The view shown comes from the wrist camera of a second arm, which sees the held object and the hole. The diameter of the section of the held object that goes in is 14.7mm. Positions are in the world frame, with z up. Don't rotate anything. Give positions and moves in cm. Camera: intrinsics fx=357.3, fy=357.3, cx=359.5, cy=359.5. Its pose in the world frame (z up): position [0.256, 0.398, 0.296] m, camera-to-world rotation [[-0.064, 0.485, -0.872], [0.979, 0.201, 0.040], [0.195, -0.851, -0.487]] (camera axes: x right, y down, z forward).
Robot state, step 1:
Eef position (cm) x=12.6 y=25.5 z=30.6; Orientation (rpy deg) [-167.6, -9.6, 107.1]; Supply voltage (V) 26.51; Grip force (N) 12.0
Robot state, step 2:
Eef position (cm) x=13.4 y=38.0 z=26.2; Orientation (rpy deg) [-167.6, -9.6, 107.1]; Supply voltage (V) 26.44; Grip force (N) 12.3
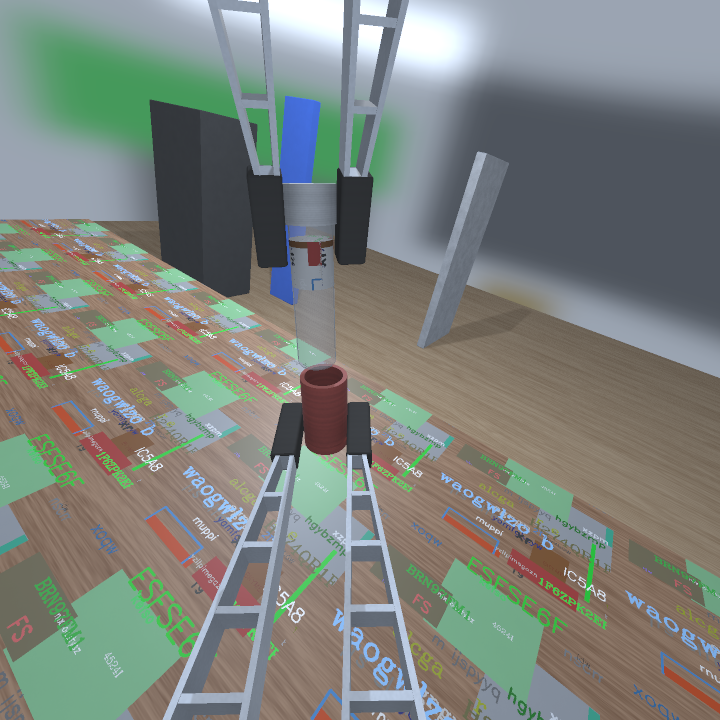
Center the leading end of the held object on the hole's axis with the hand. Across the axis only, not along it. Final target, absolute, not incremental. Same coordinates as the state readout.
x=13.6 y=38.3 z=26.2
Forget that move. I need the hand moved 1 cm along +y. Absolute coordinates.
x=13.4 y=39.0 z=26.2
